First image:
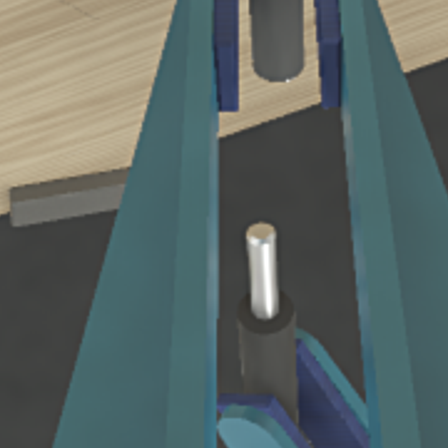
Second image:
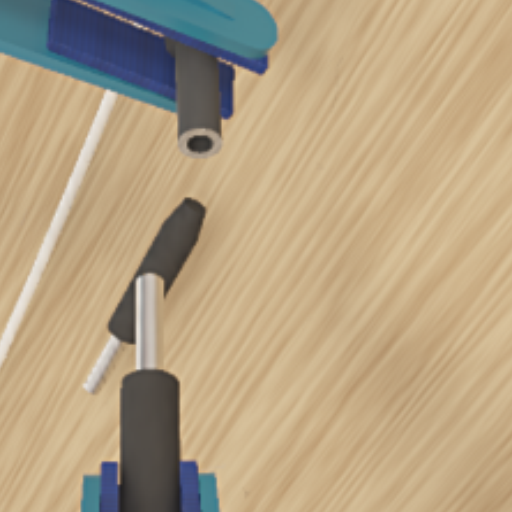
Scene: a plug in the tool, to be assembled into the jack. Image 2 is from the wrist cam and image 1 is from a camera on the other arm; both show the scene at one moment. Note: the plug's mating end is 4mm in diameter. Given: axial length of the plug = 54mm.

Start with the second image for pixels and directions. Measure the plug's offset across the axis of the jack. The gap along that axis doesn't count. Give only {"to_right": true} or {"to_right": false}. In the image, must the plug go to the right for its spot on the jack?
{"to_right": true}

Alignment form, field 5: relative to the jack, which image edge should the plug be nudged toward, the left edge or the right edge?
Right edge
